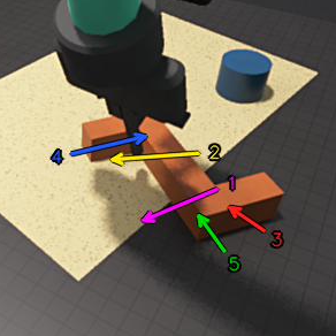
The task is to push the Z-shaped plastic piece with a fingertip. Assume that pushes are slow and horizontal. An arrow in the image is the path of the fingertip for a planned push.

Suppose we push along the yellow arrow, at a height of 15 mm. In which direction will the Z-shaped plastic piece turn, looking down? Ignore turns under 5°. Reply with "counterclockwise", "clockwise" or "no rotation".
counterclockwise

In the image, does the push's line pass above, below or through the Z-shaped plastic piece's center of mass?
Above it

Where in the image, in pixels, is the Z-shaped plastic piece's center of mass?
(172, 167)

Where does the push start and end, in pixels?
From (198, 153) to (112, 159)
